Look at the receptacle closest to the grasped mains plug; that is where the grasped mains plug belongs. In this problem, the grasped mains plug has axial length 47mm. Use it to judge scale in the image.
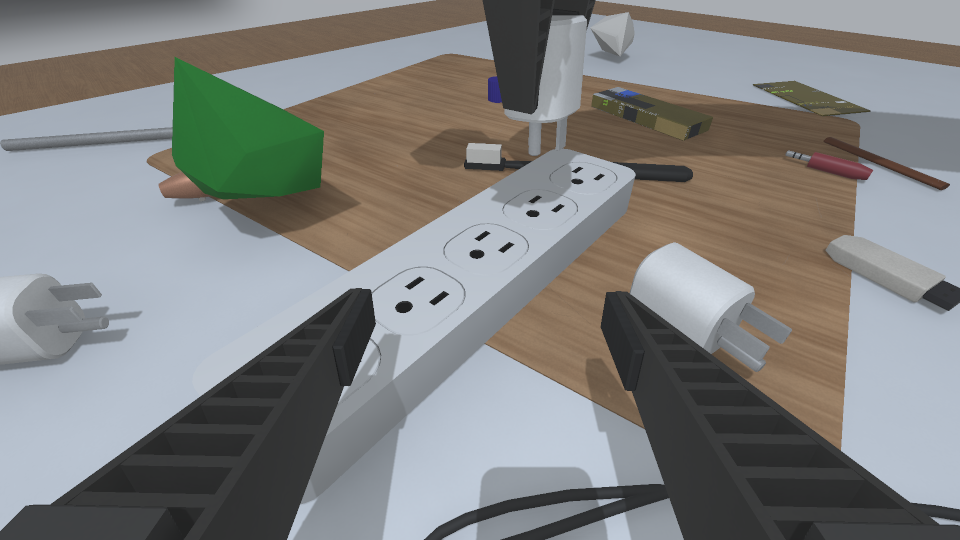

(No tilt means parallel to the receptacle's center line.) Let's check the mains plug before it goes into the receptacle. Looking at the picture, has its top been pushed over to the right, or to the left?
Left
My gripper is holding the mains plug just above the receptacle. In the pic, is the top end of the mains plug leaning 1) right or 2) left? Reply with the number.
2
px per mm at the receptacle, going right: 2.2
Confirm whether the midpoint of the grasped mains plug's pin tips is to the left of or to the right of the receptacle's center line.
left
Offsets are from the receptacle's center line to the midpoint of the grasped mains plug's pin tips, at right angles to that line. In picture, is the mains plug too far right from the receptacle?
No
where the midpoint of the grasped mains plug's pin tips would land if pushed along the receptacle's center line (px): [536, 208]
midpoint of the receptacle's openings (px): [540, 208]
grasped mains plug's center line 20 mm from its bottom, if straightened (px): [545, 101]
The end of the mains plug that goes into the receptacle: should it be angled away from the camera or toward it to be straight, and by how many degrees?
Away from the camera, 6°
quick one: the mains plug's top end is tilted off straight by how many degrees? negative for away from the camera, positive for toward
-6°
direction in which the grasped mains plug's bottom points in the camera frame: [0.05, 0.83, 0.56]
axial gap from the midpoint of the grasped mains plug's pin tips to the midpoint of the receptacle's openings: 29 mm
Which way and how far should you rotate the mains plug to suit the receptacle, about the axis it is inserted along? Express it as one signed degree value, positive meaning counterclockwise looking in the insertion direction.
-6°
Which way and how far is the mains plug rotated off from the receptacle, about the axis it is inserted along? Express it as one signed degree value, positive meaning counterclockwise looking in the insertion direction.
+6°
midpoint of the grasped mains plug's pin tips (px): [541, 150]
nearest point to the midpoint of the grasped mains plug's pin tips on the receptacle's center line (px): [545, 149]
